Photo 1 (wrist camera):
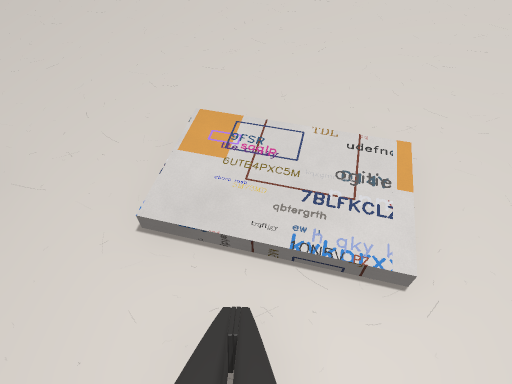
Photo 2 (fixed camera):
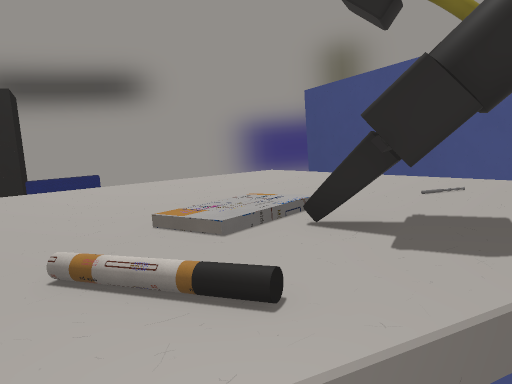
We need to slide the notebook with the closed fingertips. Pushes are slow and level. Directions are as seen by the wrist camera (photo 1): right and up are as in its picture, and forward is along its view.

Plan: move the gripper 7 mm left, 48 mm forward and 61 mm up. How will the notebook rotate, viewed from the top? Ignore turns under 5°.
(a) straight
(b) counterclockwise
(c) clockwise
c

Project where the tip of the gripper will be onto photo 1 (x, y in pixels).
[228, 189]

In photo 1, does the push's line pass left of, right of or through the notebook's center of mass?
Left of it

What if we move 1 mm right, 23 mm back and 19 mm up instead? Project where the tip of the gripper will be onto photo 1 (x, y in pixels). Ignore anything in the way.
[236, 297]

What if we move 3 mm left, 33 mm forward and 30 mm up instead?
[233, 245]

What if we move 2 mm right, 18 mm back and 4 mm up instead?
[239, 332]

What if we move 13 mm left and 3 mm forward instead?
[207, 321]
